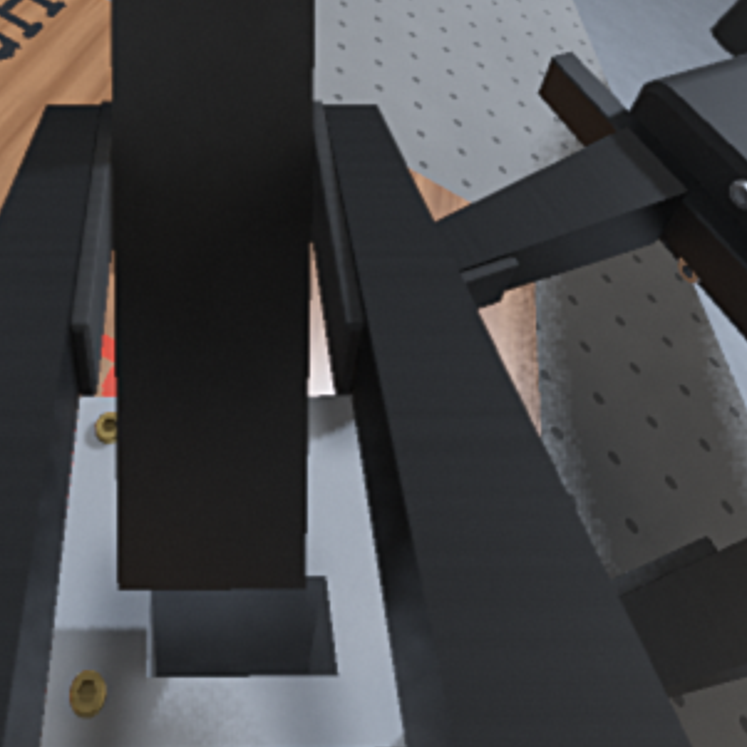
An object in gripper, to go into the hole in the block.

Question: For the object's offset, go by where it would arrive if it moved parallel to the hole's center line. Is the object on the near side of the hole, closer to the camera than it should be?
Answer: No
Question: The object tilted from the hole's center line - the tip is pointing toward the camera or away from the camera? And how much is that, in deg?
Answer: 26.7° toward
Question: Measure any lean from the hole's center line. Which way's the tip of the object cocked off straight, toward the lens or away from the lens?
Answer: Toward
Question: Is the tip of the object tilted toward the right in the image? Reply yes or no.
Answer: yes
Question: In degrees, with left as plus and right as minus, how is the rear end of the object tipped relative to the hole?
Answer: +2.3°
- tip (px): (211, 557)
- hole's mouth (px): (240, 624)
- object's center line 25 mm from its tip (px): (211, 382)
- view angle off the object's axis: 47.5°
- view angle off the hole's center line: 18.0°
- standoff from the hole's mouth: 12.7 mm
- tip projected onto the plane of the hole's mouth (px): (210, 596)
